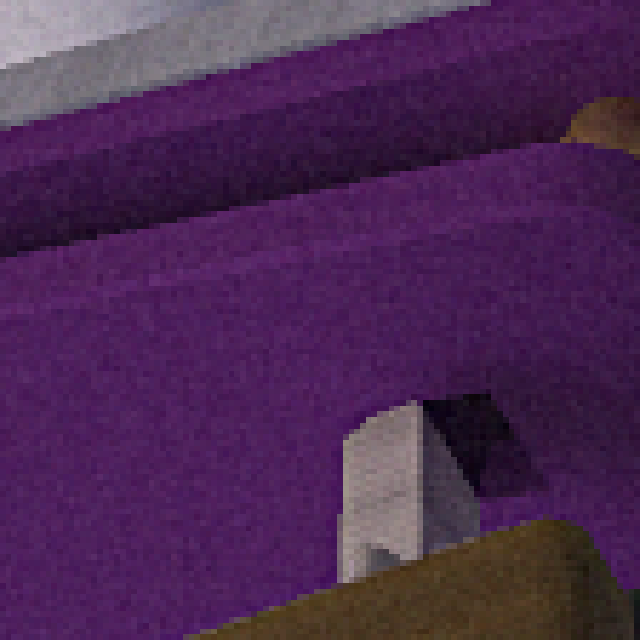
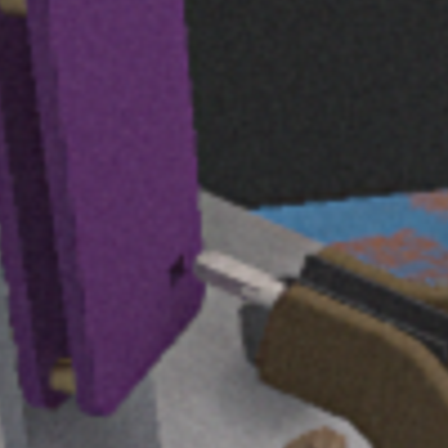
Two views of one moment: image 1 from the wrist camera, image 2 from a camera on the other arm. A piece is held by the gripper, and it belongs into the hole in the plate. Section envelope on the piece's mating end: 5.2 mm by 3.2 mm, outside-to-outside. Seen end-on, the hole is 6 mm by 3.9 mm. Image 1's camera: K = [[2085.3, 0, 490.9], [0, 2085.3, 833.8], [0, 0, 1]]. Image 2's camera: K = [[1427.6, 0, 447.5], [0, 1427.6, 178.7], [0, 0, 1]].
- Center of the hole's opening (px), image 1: (479, 448)
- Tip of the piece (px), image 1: (412, 439)
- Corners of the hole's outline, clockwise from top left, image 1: (404, 404), (487, 391), (553, 492), (472, 501)
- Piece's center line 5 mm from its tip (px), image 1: (412, 530)
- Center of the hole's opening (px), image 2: (177, 271)
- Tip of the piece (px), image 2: (198, 261)
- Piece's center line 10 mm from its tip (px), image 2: (251, 285)
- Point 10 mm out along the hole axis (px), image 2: (232, 277)
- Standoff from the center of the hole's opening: 0.24 cm
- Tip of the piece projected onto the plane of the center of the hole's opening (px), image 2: (185, 259)
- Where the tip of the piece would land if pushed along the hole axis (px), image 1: (430, 393)
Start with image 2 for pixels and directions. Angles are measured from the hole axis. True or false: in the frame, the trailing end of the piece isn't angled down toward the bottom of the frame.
False
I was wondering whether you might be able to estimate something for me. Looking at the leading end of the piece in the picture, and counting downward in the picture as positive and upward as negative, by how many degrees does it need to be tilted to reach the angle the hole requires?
+17°
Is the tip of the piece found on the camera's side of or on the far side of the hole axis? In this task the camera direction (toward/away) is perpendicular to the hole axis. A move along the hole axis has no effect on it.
Far side
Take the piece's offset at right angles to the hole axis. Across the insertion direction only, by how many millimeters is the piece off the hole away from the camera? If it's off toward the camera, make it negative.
+2.7 mm
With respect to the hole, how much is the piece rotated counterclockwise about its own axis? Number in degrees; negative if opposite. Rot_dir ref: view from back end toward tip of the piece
-2
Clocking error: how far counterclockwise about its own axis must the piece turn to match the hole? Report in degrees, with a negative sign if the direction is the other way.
2
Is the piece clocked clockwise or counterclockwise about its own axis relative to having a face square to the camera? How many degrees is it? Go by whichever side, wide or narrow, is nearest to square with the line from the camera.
Unclear from this view: somewhere between 19° counterclockwise and 87° counterclockwise. I'd look again from closer, or from another side.
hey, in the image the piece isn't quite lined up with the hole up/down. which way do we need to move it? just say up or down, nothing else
down
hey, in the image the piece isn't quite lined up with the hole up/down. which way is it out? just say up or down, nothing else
up
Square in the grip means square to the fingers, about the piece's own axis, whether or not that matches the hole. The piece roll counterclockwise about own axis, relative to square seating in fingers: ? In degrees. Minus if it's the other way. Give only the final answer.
0
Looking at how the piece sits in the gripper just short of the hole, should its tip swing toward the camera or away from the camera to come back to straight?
Its tip should swing 9° away from the camera.
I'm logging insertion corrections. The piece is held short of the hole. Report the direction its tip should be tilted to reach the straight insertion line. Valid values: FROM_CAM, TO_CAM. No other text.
FROM_CAM
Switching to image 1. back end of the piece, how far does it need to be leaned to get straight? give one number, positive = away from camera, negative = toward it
+13°
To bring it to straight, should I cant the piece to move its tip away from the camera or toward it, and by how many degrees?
Tip toward the camera, 13°
